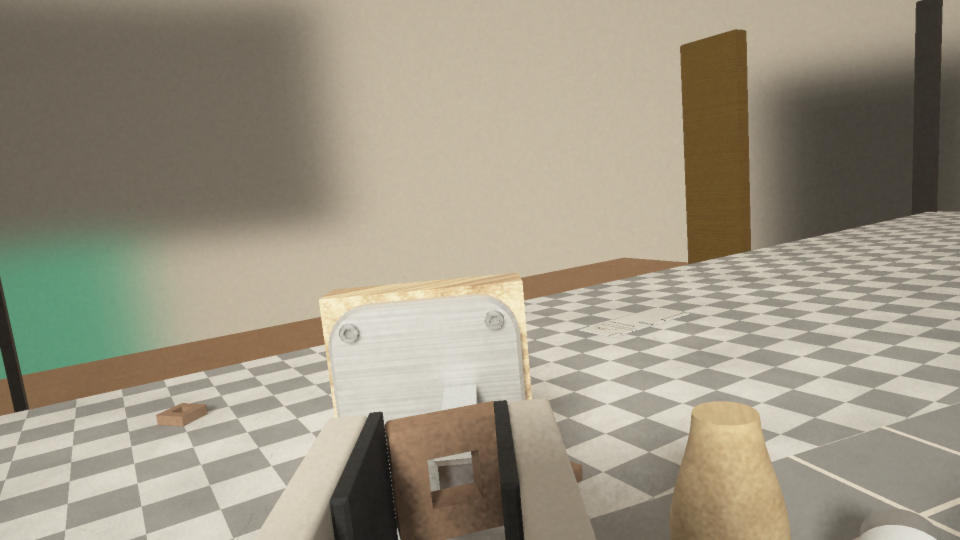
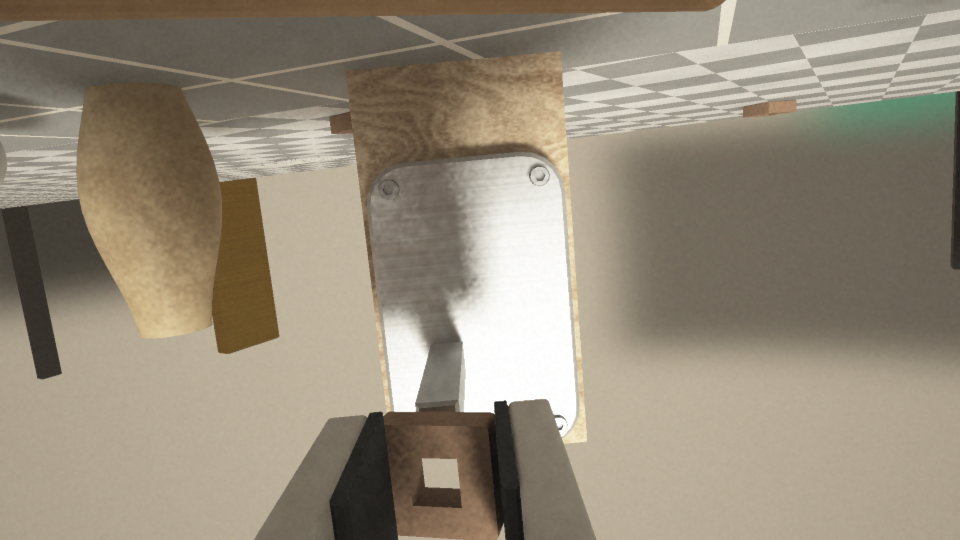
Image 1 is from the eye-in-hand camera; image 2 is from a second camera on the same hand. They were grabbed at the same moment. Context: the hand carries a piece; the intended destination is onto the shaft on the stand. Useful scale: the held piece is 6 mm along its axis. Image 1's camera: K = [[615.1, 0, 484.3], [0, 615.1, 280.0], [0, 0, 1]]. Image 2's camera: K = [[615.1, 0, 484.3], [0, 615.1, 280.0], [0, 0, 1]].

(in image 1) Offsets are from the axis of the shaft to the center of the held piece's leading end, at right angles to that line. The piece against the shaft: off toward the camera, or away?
toward the camera

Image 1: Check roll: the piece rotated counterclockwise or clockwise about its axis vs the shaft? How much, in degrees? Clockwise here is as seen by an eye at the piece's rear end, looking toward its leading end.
0°

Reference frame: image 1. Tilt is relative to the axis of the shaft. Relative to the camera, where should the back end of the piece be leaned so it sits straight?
Away from the camera

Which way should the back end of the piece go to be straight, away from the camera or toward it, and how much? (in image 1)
Away from the camera, 3 degrees.

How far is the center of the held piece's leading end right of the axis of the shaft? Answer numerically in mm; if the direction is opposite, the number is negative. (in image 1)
-2

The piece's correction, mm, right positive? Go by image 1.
2 mm

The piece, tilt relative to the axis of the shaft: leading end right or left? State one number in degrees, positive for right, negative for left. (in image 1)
-15

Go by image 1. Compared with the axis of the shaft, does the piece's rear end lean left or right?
Right
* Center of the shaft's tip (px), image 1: [457, 481]
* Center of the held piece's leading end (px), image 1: [447, 464]
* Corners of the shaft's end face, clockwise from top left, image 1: [437, 466], [473, 463], [476, 496], [441, 499]
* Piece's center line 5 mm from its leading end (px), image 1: [454, 477]
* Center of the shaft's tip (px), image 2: [438, 423]
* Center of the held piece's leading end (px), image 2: [445, 465]
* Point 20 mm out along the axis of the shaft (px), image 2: [429, 483]
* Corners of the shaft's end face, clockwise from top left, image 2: [418, 408], [454, 405], [458, 439], [422, 442]
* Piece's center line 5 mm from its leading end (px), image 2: [435, 480]
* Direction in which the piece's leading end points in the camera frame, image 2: [0.24, -0.18, 0.95]
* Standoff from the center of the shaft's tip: 4 mm
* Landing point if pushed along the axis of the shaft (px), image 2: [447, 453]
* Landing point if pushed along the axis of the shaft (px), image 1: [448, 452]
